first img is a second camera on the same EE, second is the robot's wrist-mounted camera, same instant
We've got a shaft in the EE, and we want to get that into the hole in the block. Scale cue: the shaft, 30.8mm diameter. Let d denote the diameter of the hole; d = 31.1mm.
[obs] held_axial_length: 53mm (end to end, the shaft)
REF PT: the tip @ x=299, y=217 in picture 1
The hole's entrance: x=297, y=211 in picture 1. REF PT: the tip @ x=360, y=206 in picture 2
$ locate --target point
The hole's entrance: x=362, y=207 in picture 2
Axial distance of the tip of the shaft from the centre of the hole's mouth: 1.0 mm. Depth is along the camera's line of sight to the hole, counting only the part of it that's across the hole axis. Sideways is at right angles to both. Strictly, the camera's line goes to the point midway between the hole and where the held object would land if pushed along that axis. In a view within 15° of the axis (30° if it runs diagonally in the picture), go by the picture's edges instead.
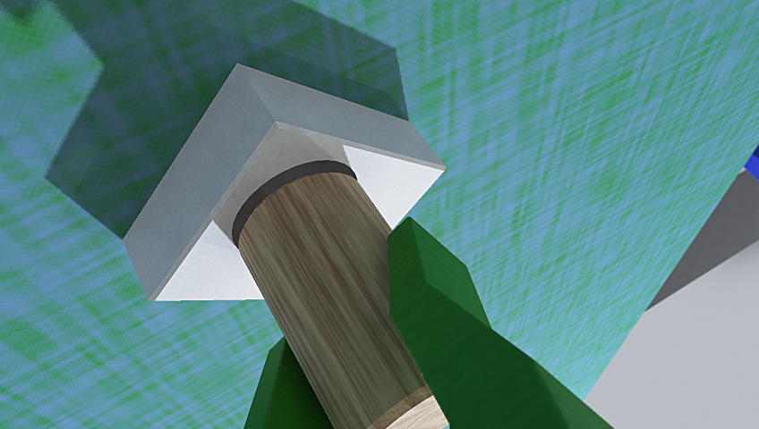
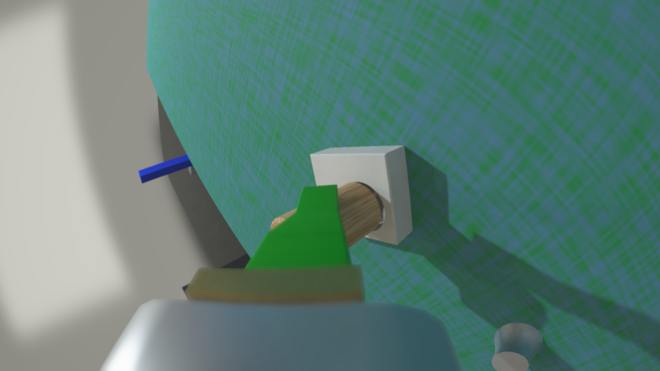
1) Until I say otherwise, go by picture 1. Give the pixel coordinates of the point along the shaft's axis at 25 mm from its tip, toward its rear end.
x=353, y=304
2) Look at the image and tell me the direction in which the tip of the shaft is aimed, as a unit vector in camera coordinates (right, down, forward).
[-0.50, -0.71, 0.49]
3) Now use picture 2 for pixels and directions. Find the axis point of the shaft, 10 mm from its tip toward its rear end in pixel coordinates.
x=349, y=213
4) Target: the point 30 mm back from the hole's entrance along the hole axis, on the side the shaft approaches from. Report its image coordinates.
x=325, y=229
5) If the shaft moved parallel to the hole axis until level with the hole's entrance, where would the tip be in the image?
x=361, y=205
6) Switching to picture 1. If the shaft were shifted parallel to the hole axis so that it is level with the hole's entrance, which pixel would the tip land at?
x=297, y=214
